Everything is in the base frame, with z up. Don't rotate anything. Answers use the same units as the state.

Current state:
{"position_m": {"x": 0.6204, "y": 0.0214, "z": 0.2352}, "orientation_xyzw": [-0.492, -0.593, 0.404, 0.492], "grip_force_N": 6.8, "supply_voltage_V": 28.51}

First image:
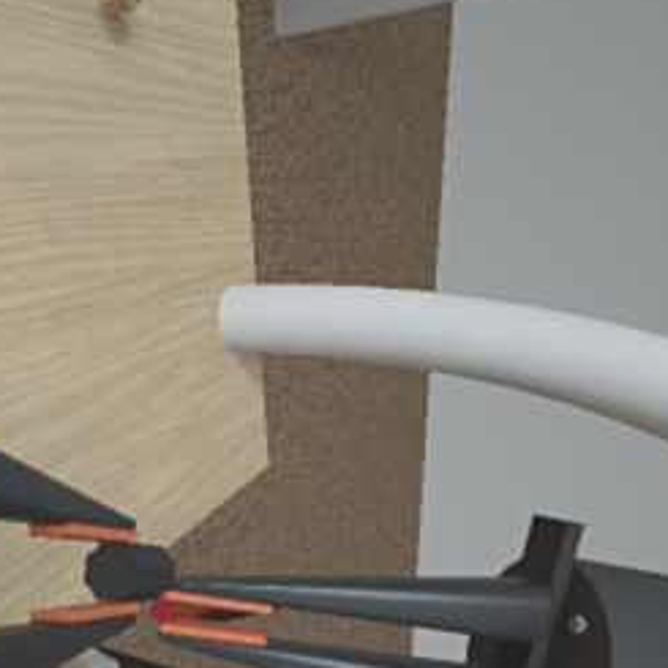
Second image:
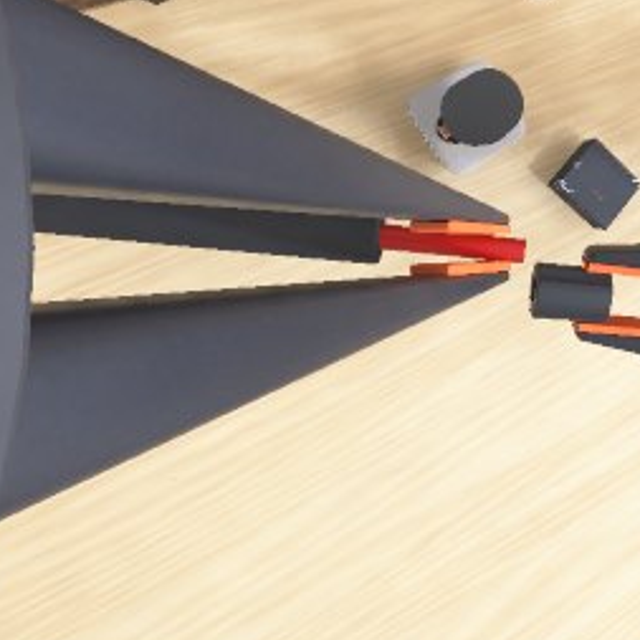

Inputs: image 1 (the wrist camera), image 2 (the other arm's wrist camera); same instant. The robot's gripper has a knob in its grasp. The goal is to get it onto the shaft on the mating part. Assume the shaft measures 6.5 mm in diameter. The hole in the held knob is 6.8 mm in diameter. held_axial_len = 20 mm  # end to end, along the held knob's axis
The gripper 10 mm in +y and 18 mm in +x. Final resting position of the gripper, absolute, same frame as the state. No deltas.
{"x": 0.6384, "y": 0.0314, "z": 0.2352}
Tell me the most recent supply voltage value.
28.51 V
